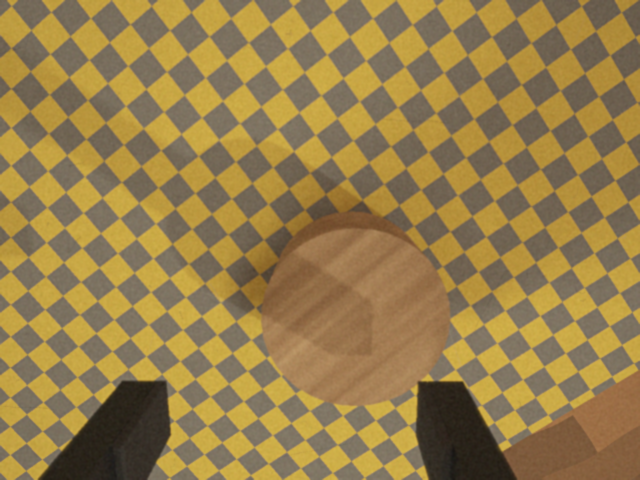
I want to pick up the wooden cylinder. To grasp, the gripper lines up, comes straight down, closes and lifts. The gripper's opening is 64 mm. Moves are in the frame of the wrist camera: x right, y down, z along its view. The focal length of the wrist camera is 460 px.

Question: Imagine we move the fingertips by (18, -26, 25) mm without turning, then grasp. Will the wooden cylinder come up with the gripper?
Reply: Yes

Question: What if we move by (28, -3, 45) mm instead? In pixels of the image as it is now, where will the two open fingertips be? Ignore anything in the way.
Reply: (289, 353) and (469, 353)

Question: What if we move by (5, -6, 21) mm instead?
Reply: (208, 364) and (418, 364)

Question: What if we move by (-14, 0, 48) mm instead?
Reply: (174, 359) and (350, 359)

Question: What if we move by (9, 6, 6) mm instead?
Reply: (208, 421) and (444, 422)

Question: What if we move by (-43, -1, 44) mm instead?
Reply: (91, 358) and (269, 358)
